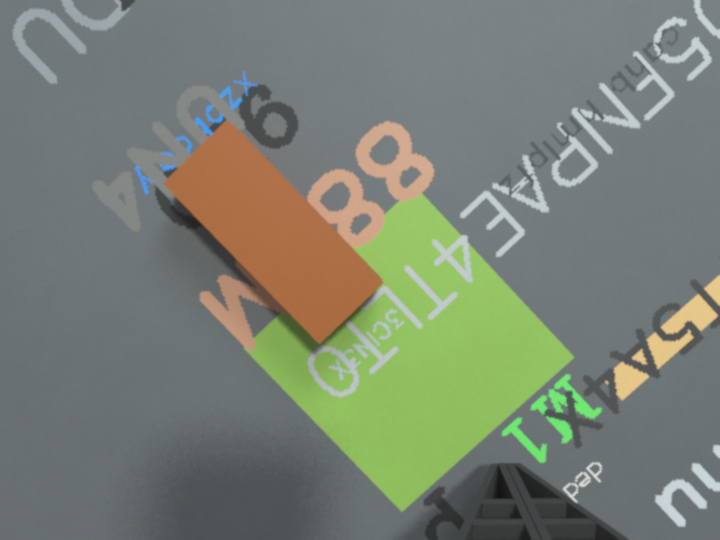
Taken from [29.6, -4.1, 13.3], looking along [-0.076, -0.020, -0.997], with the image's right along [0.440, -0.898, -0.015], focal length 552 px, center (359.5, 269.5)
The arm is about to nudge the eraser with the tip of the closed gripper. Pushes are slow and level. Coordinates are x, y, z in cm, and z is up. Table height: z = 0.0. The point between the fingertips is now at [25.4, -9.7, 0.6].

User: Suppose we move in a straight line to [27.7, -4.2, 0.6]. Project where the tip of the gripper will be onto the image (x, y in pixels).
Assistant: [338, 305]

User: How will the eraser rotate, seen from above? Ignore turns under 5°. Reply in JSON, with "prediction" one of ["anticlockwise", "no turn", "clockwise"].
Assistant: {"prediction": "no turn"}

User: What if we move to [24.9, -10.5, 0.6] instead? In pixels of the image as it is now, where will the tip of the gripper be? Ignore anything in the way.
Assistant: [525, 524]
